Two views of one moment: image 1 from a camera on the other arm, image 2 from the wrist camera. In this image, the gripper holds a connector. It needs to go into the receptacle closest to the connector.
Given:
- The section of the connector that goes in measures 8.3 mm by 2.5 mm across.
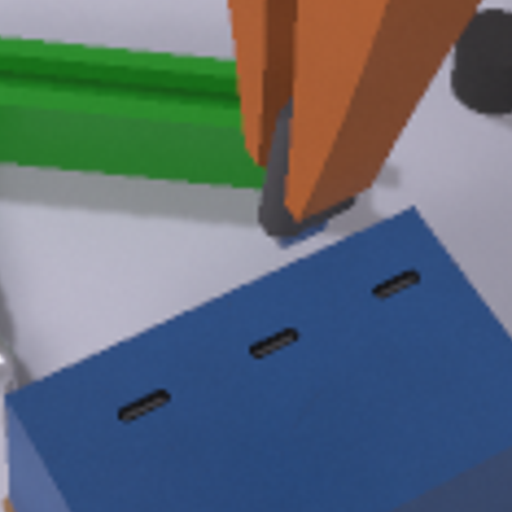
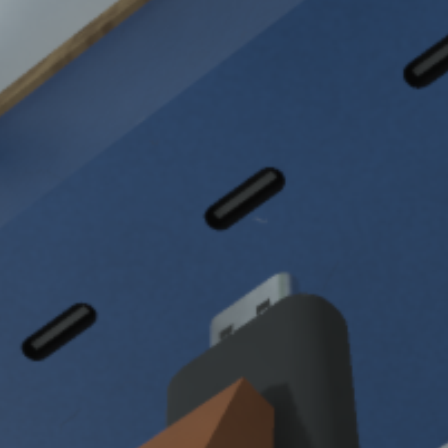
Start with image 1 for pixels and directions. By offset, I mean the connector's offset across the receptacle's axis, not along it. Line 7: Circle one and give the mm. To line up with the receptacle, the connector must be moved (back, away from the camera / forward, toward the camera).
Forward, toward the camera, 3 mm
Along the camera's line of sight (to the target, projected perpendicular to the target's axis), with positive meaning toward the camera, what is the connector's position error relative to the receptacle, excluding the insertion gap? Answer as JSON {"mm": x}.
{"mm": -3}
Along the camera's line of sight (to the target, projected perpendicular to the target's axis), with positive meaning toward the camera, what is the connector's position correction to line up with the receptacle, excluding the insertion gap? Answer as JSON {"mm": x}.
{"mm": 3}
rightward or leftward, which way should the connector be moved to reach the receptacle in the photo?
leftward
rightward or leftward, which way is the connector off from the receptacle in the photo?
rightward
